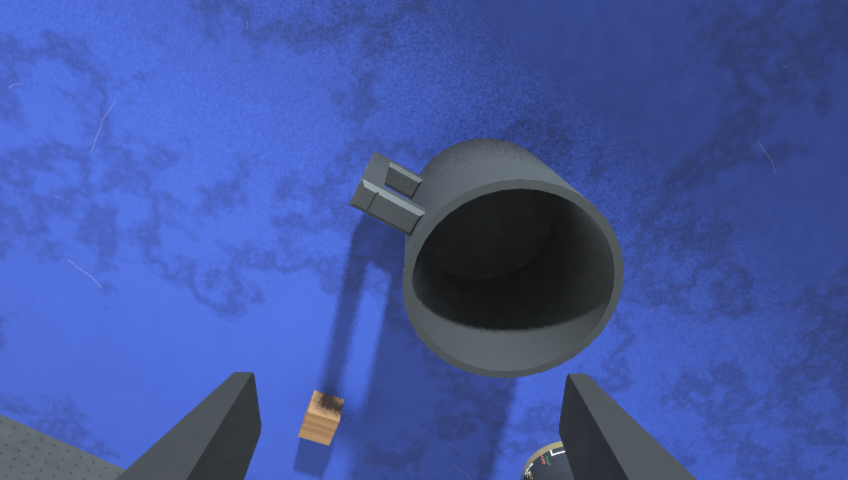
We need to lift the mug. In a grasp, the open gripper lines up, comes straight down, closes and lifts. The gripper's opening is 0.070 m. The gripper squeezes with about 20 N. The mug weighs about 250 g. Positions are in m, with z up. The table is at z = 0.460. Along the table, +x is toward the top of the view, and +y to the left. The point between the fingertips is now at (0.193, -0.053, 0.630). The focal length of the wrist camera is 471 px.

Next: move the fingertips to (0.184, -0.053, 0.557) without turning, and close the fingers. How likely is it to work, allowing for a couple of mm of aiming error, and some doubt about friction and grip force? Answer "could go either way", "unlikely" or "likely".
unlikely
